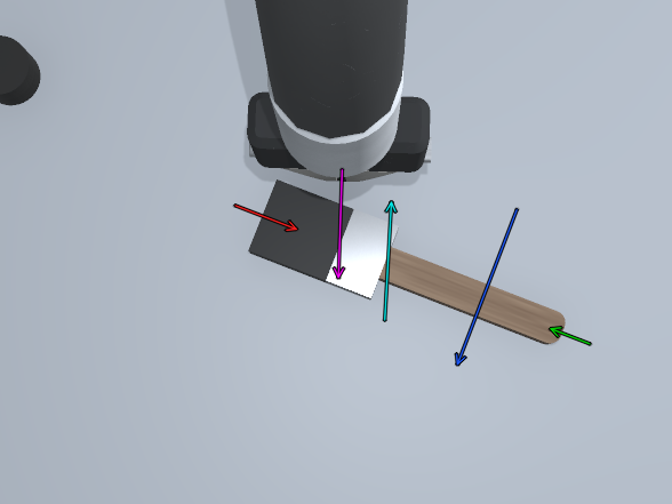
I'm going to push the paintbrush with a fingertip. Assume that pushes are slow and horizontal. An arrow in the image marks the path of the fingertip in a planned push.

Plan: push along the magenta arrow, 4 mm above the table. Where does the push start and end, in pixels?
From [342, 169] to [338, 277]

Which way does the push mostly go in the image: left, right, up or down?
down

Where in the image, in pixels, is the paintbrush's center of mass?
[385, 263]

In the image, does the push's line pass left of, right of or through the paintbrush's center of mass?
Left of it

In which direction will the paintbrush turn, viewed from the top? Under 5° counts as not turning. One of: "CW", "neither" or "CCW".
CCW
